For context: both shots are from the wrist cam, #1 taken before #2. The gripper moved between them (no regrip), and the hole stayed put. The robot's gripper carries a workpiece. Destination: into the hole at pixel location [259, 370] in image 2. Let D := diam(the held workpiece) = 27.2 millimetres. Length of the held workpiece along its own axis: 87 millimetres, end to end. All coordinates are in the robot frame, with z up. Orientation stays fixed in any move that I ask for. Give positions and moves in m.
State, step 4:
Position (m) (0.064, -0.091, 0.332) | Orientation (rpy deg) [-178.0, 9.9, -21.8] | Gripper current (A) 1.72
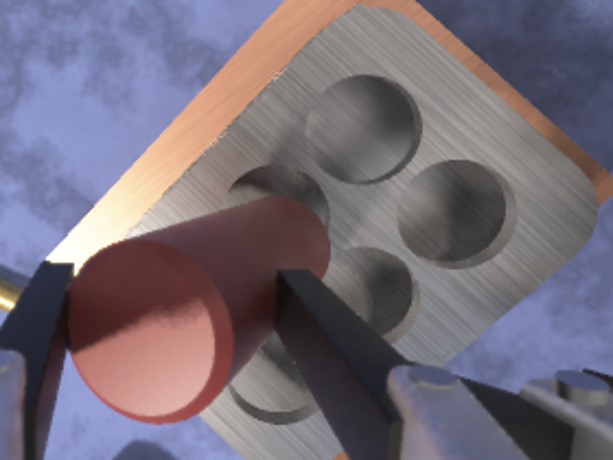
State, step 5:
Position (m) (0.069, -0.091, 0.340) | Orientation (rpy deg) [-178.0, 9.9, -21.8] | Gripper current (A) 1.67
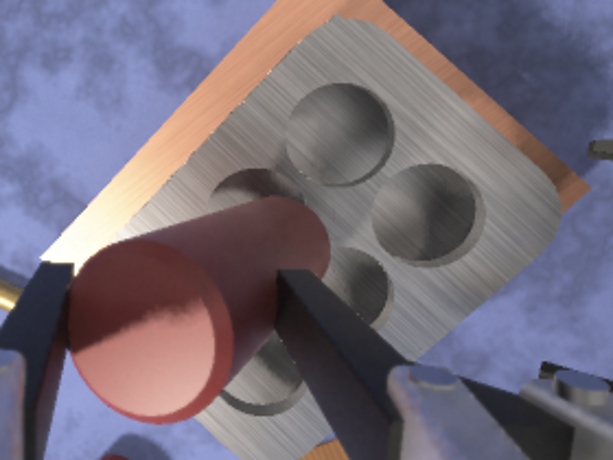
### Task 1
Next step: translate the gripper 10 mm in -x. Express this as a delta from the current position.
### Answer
(-0.010, 0.000, 0.000)

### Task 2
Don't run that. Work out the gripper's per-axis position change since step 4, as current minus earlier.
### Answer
(0.005, 0.000, 0.008)
